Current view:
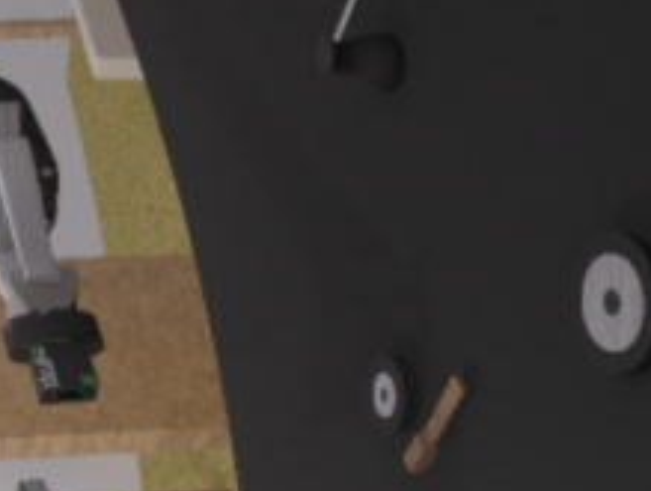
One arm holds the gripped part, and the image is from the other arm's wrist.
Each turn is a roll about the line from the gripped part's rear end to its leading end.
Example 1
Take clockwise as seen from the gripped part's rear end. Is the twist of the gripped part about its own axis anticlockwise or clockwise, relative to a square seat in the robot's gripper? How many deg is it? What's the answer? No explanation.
anticlockwise, 0.5°
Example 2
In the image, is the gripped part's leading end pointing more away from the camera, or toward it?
toward
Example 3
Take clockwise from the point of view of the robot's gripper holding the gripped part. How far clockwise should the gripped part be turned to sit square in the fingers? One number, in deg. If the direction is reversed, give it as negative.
0.5
